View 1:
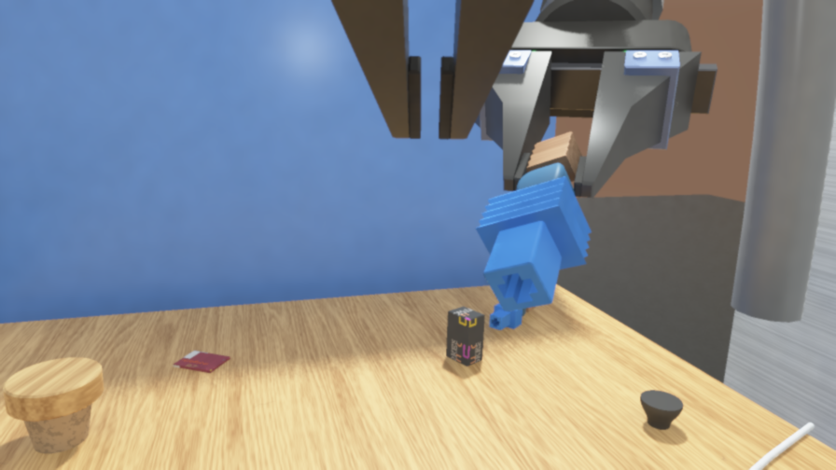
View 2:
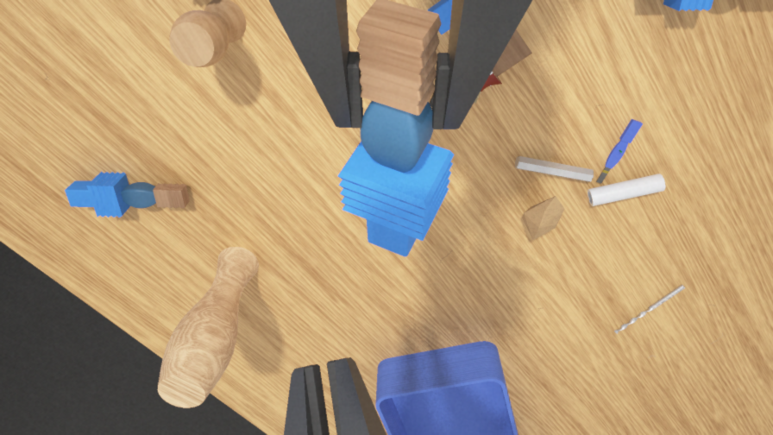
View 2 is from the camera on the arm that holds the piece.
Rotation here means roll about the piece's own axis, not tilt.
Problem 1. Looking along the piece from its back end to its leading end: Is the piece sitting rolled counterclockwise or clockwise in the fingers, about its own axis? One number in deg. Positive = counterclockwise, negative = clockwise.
-24
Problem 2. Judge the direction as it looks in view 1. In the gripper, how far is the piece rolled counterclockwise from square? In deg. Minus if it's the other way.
24
